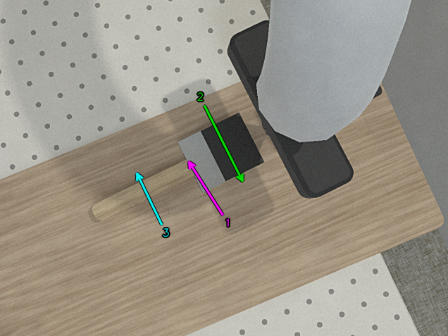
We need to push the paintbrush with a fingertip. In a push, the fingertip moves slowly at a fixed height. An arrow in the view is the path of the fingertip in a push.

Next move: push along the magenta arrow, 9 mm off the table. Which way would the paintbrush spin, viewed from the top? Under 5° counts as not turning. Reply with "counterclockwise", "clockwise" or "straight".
straight

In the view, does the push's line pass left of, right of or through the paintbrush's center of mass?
Through it

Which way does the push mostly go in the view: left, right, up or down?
up
